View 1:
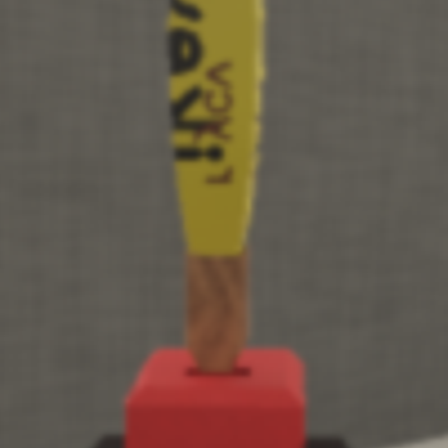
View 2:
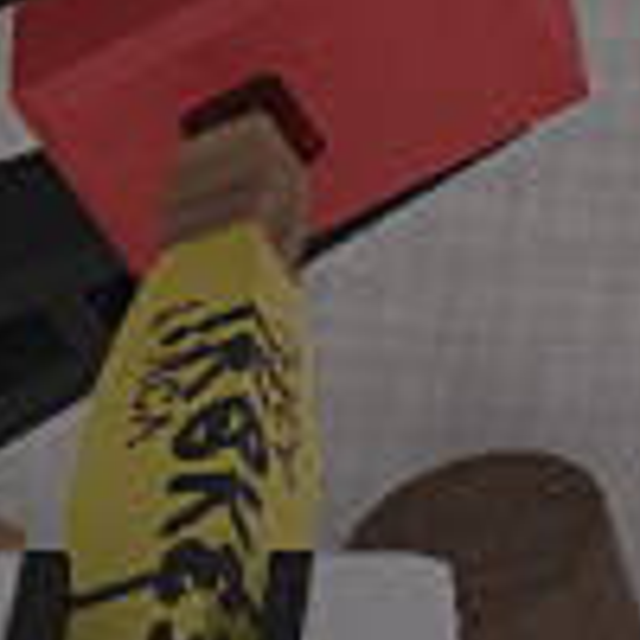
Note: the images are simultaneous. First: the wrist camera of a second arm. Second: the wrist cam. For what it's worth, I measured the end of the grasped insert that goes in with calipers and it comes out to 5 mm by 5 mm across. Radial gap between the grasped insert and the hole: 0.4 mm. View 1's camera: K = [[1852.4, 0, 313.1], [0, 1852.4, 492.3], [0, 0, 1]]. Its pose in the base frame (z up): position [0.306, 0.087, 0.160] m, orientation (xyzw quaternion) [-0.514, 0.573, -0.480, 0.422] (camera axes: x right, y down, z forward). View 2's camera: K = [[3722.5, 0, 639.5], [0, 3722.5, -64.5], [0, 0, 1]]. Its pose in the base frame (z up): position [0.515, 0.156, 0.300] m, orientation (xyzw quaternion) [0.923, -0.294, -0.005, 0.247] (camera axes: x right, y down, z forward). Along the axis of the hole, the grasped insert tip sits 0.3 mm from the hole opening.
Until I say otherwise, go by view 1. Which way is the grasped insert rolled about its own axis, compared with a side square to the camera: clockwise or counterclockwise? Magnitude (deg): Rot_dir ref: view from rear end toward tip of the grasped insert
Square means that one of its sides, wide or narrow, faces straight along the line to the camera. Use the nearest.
Unclear from this view: probably between 12° clockwise and 24° counterclockwise. I'd look again from closer, or from another side.
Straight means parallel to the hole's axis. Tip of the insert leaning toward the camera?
No
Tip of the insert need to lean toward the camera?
Yes
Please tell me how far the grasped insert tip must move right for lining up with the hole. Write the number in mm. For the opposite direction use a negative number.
+0.1
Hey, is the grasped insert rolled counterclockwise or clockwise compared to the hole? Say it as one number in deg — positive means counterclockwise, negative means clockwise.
-4
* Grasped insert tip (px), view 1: (216,368)
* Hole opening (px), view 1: (218,372)
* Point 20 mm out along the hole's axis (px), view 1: (218,137)
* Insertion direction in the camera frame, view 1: [-0.01, 0.98, 0.22]
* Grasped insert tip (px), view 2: (249,139)
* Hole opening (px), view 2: (252,136)
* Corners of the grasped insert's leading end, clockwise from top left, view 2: (213,128), (261,110), (285,150), (237,168)
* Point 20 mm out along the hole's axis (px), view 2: (259,370)
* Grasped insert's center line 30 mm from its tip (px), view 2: (186,548)
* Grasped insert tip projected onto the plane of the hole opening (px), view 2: (249,135)
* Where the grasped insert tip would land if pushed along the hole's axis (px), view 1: (216,372)
